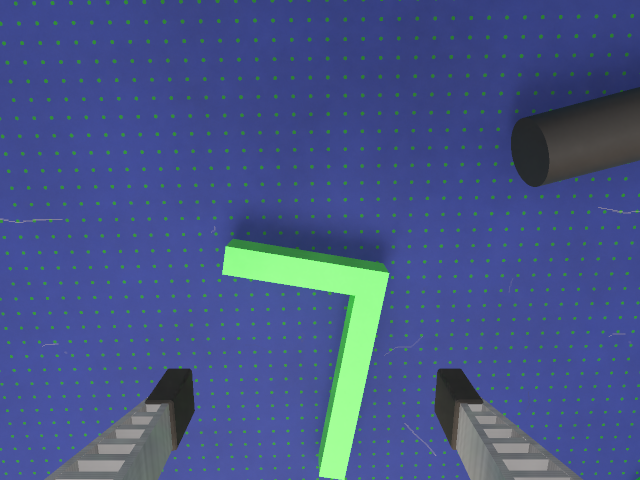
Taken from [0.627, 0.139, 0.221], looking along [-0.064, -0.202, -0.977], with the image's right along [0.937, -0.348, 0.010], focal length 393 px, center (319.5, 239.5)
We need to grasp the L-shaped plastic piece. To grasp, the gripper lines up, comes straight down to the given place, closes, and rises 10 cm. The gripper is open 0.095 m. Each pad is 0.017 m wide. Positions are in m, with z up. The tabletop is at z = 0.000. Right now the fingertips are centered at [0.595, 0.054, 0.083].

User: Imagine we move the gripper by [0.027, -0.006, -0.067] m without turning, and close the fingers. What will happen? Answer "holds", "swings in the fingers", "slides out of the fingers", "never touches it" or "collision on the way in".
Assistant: holds

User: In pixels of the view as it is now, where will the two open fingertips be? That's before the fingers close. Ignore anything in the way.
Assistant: [280, 314] and [449, 314]
